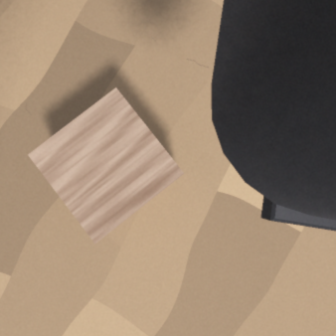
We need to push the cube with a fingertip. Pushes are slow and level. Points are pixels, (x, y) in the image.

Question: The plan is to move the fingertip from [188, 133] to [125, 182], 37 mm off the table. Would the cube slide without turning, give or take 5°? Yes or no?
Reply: No
